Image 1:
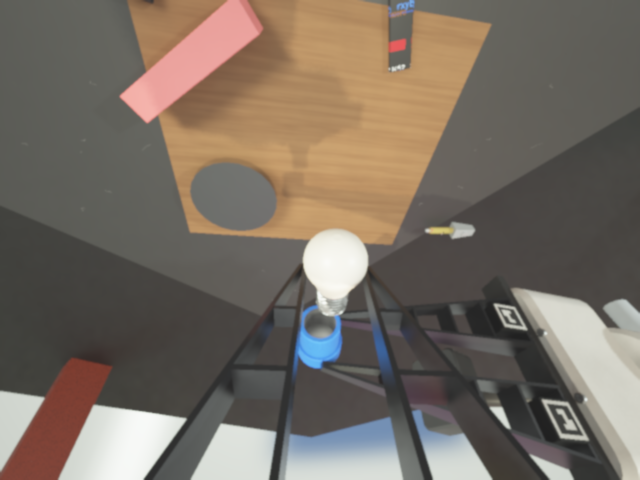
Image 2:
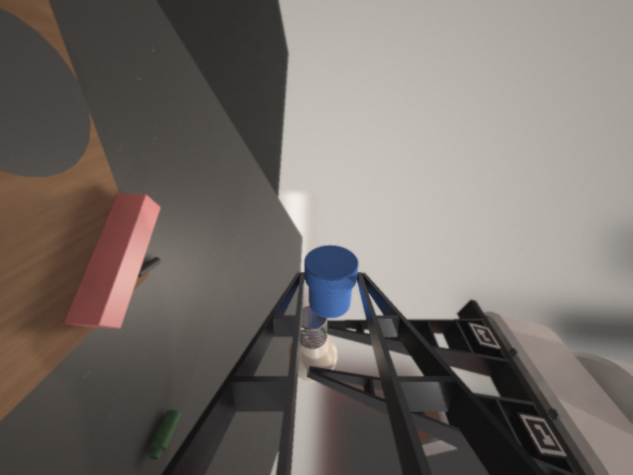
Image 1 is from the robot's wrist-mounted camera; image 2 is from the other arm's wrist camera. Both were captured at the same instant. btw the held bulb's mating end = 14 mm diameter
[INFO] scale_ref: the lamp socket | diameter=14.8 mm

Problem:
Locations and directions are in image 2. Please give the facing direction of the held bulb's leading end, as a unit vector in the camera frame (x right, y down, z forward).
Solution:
[0.00, -0.82, -0.57]

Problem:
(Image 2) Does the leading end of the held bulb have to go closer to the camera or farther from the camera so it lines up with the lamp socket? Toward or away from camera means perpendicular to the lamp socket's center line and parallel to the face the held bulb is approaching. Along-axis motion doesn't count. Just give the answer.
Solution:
Farther

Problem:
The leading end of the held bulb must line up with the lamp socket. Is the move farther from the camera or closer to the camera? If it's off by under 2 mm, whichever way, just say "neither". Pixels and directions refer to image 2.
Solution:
Farther

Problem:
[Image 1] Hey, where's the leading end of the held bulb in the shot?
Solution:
(331, 303)

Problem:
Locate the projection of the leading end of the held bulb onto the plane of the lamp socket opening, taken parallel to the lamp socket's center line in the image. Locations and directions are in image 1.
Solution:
(331, 307)

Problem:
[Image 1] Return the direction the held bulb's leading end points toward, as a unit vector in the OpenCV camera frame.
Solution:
[-0.02, 0.72, 0.69]

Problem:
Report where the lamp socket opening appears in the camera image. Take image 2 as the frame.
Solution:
(329, 301)

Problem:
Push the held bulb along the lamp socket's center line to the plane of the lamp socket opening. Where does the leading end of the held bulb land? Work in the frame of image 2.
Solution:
(312, 310)

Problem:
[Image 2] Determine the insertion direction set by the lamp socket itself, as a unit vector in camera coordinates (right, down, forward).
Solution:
[0.00, -0.82, -0.57]

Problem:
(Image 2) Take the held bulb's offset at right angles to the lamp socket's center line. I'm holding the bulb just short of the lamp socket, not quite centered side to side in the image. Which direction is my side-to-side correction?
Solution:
Rightward.

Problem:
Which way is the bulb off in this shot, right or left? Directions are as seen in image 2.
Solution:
It's off to the left.

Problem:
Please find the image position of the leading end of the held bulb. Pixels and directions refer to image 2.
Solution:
(312, 316)

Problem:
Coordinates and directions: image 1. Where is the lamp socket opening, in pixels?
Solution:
(319, 322)

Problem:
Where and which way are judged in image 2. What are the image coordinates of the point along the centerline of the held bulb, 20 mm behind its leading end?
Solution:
(312, 343)

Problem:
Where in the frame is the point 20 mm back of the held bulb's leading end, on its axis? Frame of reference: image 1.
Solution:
(334, 275)

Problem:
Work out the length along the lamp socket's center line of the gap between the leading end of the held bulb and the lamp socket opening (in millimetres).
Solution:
3.9

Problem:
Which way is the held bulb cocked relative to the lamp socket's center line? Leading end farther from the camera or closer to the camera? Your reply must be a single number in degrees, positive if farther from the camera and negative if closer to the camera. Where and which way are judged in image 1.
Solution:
-0.2

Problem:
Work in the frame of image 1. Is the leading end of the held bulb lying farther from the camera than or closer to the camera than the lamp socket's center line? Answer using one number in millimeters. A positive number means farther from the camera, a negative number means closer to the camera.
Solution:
8.0
